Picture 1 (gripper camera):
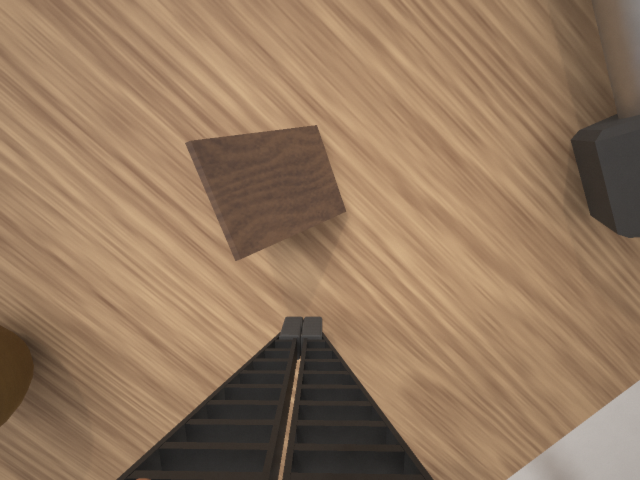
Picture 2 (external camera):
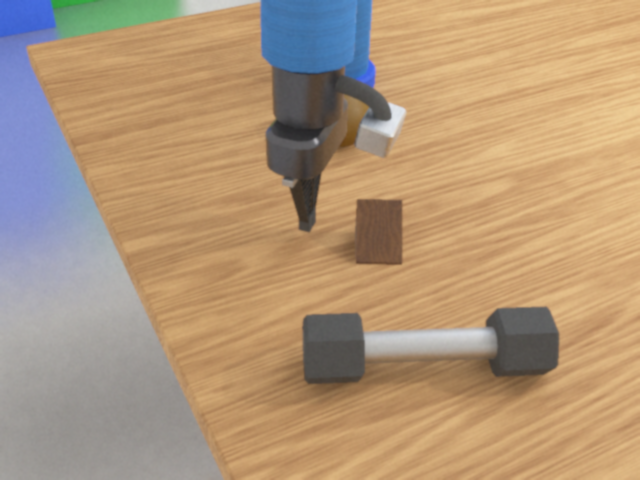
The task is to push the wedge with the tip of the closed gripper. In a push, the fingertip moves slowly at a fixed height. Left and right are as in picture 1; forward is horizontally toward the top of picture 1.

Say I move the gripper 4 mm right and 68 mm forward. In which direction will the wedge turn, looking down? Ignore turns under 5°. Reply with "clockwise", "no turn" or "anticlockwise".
anticlockwise

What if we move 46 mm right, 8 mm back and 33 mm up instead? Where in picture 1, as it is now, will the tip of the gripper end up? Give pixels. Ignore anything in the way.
(427, 397)

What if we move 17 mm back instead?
(304, 360)

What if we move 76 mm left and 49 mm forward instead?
(133, 225)

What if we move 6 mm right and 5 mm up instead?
(315, 332)
